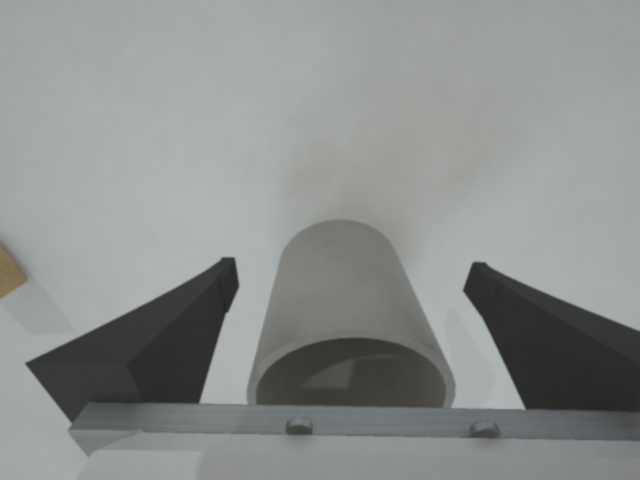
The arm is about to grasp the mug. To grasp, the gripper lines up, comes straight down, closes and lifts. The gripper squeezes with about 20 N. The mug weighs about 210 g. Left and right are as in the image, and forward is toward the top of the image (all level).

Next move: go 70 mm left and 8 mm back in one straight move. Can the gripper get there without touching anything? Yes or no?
No
